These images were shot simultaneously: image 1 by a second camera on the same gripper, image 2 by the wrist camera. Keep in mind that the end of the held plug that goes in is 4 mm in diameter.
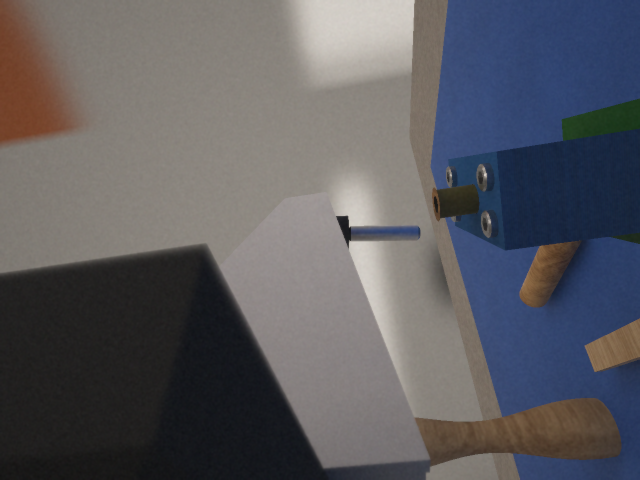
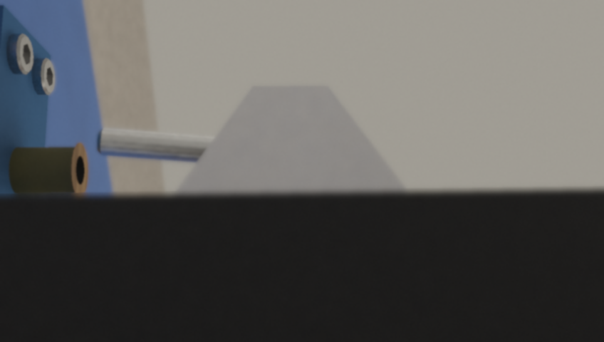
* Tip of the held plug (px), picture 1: [419, 232]
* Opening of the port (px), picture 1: [436, 204]
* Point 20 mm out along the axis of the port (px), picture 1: [354, 216]
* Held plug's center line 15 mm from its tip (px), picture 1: [360, 233]
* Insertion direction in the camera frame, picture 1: [0.98, -0.14, -0.10]
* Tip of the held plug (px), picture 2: [98, 141]
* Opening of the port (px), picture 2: [80, 170]
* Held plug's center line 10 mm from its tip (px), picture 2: [171, 146]
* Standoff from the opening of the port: 4.4 mm
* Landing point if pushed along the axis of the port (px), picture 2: [66, 141]
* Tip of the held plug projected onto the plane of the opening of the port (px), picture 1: [437, 230]
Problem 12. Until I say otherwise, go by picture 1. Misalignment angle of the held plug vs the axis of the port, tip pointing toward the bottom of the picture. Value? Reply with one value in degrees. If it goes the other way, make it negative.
7
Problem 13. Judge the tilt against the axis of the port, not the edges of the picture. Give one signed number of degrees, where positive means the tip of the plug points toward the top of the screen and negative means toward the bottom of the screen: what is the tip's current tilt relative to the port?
-7
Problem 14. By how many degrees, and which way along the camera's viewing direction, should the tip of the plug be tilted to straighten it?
5° toward the camera
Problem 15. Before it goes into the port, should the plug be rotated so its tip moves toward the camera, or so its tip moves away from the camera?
It should be rotated so its tip moves toward the camera.
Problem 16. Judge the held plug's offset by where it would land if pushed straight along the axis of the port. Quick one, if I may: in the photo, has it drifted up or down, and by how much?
Down, 6.4 mm
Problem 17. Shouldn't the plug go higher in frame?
Yes
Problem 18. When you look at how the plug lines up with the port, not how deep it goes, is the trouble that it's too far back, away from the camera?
Yes
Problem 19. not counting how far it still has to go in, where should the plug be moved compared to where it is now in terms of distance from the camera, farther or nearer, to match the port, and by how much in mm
nearer, 3.6 mm
